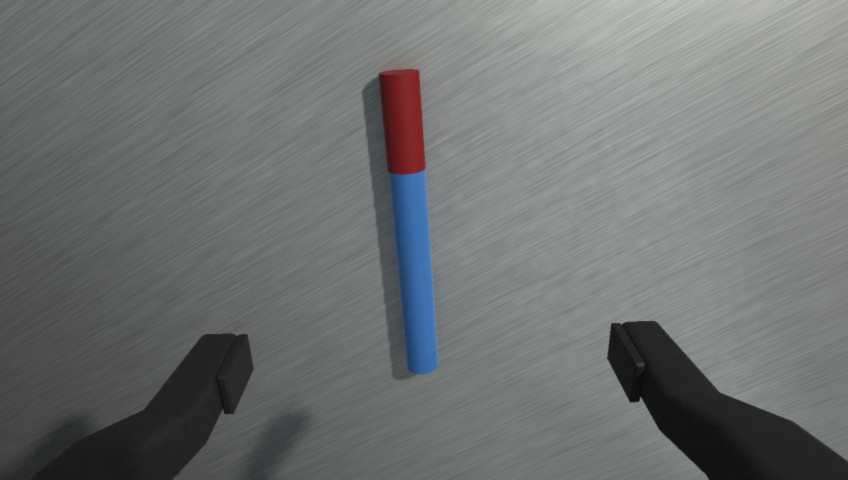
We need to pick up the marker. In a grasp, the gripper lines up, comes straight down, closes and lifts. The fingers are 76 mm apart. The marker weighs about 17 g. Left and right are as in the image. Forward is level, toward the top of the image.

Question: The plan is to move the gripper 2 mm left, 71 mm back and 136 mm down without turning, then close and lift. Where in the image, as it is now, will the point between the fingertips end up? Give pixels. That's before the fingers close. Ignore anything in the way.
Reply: (420, 310)

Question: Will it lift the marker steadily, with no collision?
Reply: Yes.
